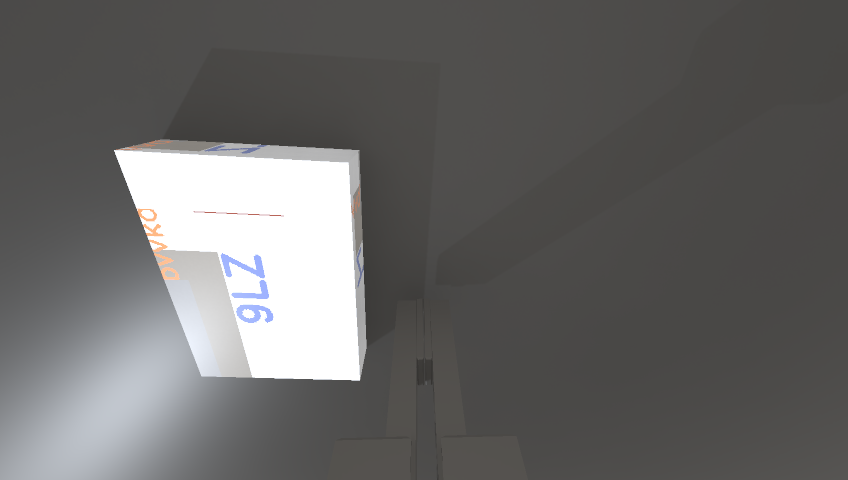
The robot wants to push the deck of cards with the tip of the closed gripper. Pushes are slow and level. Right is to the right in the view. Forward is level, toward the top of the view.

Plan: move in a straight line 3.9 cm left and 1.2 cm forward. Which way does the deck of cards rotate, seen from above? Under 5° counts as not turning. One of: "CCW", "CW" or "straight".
straight
